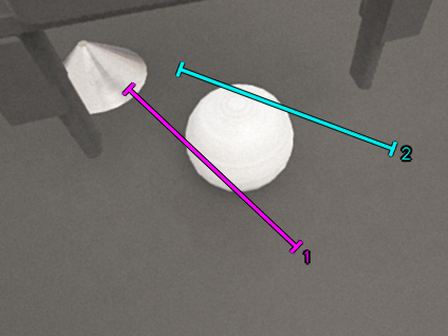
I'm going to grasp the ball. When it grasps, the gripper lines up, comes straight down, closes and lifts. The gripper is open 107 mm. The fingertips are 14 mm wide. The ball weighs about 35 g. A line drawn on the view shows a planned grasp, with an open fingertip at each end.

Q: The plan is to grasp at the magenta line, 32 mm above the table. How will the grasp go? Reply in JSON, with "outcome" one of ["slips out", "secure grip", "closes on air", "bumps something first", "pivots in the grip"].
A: {"outcome": "slips out"}
